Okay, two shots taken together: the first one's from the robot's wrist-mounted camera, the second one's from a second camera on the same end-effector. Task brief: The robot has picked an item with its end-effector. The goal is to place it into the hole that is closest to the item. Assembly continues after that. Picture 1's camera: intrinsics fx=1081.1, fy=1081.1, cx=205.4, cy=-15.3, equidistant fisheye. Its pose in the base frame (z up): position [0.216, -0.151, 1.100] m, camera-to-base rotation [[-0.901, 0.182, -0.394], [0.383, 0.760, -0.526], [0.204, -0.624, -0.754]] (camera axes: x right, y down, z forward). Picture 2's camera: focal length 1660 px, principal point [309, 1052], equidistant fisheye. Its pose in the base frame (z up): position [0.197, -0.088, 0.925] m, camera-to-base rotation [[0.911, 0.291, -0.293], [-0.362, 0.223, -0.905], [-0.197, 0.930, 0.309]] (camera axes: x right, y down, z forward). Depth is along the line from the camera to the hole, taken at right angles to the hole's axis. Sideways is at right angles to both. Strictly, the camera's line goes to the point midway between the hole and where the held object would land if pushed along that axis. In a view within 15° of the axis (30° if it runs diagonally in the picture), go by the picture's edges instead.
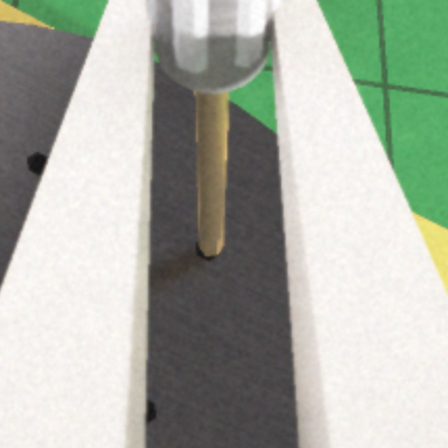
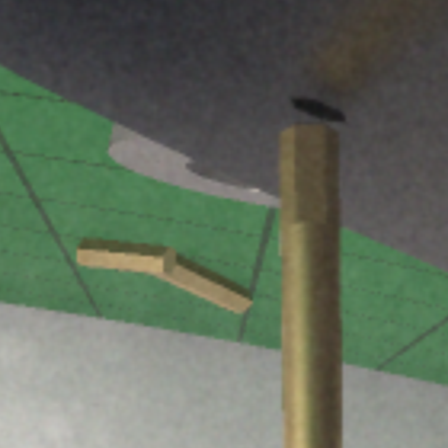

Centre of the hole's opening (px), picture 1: [207, 248]
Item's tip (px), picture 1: [211, 246]
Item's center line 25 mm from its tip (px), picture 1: [211, 203]
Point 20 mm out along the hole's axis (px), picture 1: [240, 214]
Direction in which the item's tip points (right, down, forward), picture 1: [0.00, 0.56, 0.83]
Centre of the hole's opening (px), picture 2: [318, 109]
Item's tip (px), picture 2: [309, 129]
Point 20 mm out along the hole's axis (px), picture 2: [243, 301]
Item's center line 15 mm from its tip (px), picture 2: [311, 281]
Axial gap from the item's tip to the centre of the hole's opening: 2.3 mm
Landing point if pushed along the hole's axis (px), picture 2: [317, 108]
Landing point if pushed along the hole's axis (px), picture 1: [207, 249]

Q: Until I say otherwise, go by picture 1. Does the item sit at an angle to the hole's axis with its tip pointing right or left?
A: Right

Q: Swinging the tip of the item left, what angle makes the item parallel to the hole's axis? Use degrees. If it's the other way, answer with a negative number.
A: 14

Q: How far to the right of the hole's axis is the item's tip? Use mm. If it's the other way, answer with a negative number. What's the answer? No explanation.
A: 0.2

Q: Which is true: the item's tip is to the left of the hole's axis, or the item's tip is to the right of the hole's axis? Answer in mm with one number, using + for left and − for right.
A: -0.2

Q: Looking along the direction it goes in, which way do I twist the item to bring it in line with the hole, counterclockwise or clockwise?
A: Twist it 21° clockwise.

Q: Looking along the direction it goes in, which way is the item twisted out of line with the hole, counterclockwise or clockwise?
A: It's twisted 21° counterclockwise out of line.

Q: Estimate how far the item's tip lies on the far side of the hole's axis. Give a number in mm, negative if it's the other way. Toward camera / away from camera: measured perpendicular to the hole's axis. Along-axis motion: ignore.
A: -0.2

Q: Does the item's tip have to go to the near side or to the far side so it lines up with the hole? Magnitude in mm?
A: Far side, 0.2 mm

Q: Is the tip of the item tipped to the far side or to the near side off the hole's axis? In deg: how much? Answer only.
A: Far side, 15°

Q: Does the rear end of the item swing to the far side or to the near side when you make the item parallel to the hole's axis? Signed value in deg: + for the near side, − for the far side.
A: -15

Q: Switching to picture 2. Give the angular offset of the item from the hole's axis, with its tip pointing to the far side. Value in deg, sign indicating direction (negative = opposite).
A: 4
